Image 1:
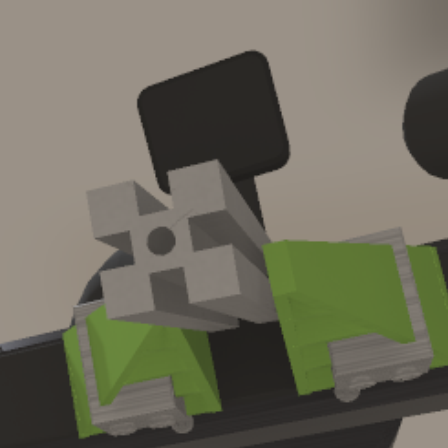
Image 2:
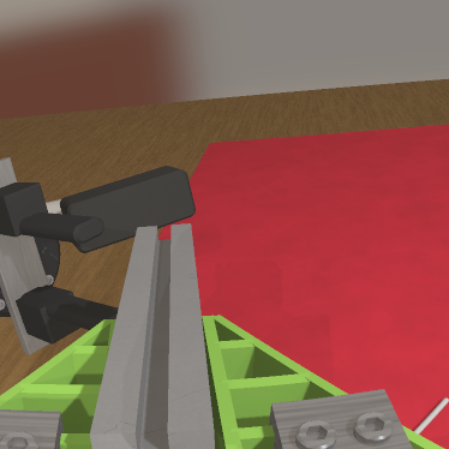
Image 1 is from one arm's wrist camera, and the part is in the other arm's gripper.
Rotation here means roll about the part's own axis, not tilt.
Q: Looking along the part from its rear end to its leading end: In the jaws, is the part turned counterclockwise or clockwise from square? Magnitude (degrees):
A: 3° counterclockwise

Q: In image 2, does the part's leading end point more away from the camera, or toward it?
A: away

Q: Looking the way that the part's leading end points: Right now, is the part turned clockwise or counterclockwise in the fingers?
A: counterclockwise

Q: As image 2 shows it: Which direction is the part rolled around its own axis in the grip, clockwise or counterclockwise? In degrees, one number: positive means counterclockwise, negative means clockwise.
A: +3

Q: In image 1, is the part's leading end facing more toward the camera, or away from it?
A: toward
